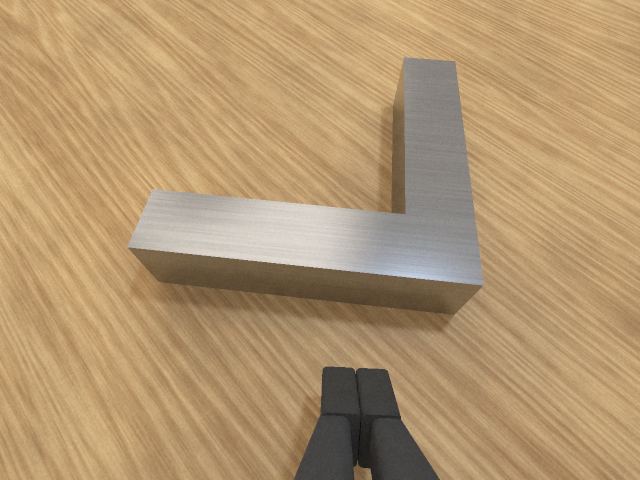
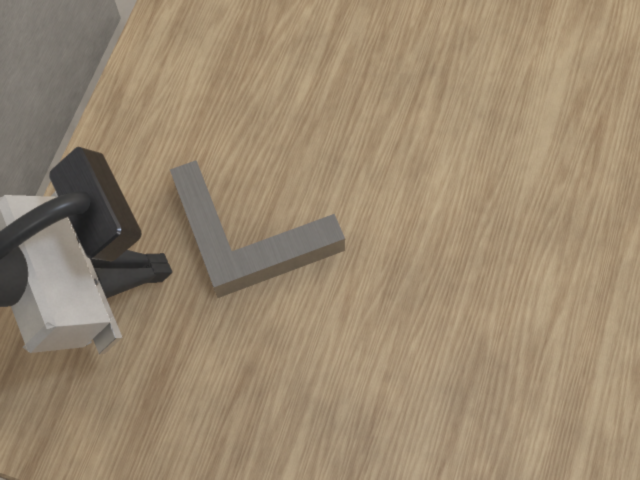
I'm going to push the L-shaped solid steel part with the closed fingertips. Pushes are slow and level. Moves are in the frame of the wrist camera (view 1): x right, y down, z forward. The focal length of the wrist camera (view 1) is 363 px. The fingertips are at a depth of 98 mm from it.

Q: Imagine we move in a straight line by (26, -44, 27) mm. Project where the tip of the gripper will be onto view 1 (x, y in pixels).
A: (422, 229)

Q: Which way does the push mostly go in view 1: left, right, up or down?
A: up

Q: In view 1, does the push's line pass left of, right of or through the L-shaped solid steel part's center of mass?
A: Right of it

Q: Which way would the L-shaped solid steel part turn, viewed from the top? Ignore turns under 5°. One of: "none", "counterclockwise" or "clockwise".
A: counterclockwise
